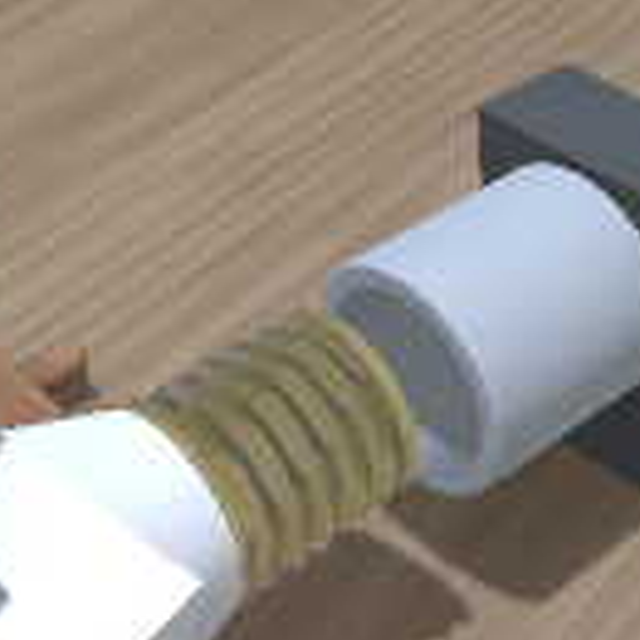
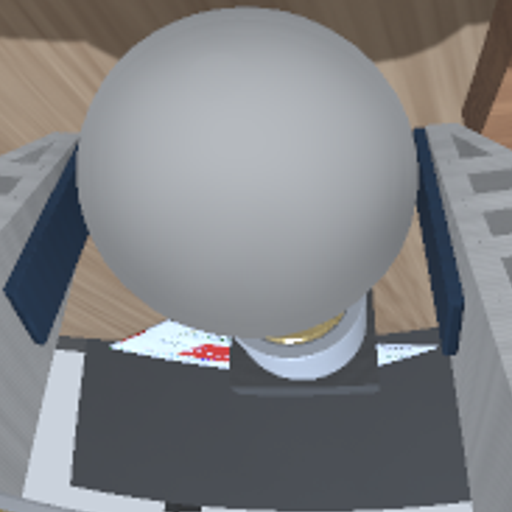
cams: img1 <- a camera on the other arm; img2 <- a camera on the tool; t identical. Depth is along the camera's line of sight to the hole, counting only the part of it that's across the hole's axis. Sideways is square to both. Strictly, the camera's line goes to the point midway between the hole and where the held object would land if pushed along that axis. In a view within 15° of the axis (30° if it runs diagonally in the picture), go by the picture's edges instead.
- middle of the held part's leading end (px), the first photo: [352, 398]
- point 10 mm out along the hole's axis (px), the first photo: [342, 422]
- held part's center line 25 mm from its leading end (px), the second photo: [274, 248]
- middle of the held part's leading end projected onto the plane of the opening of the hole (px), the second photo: [293, 298]
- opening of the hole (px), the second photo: [290, 290]
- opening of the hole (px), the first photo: [406, 382]
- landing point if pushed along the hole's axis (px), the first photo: [401, 368]
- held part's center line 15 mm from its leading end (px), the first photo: [249, 461]
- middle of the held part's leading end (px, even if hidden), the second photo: [289, 288]
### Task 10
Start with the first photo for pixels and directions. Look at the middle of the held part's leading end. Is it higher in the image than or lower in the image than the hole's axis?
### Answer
higher
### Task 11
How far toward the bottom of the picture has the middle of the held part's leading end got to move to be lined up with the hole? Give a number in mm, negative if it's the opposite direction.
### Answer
1.8
